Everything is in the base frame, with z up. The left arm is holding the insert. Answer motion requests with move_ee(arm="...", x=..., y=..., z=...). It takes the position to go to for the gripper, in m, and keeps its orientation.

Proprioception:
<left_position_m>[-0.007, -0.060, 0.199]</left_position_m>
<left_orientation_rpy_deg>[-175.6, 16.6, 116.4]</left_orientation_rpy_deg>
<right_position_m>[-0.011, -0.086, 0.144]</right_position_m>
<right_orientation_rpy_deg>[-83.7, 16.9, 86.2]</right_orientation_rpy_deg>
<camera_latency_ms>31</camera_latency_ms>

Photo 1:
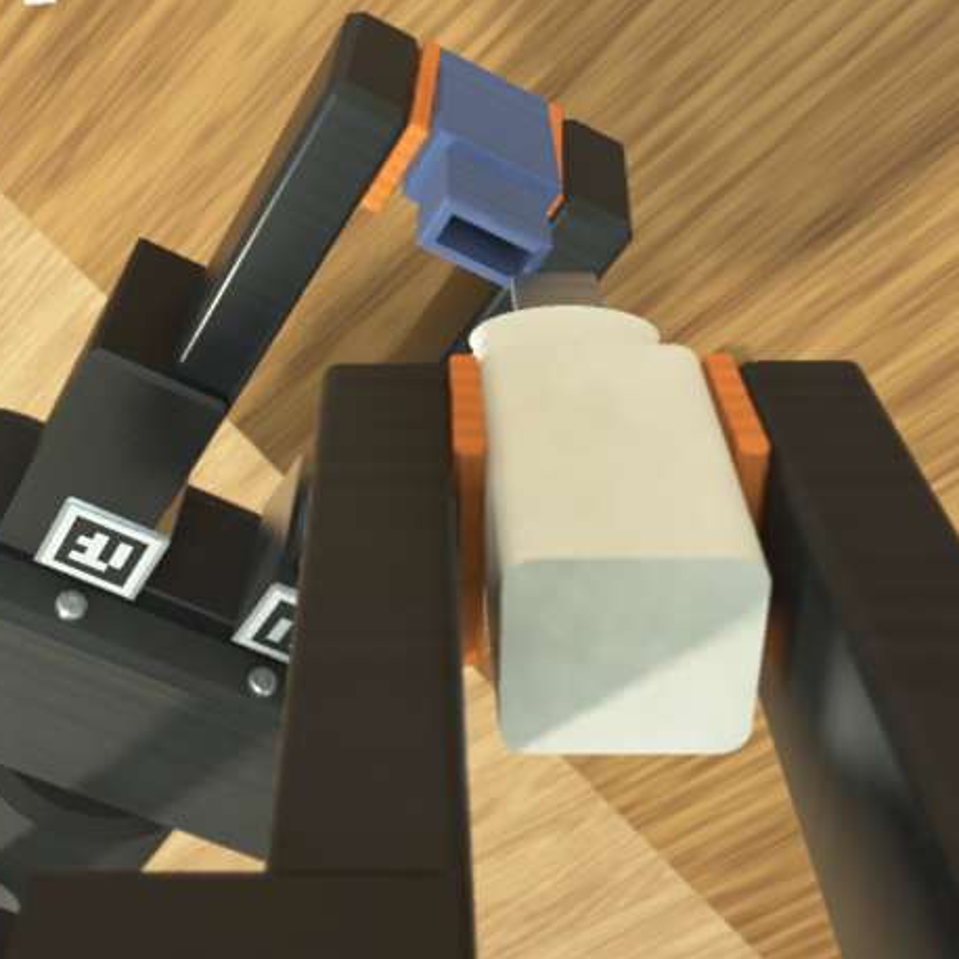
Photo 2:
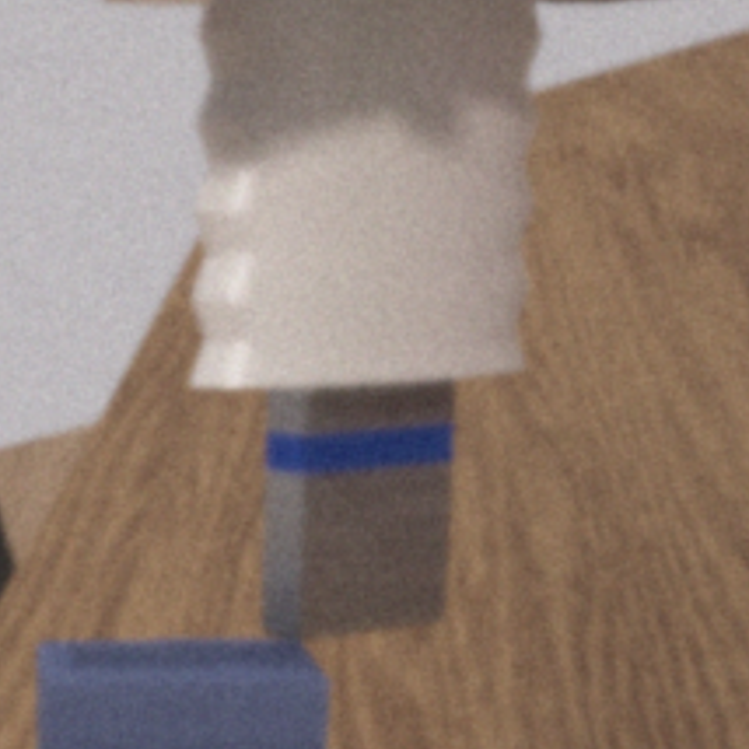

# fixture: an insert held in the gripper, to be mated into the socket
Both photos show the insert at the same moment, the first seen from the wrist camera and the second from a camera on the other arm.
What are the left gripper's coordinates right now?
[-0.007, -0.060, 0.199]
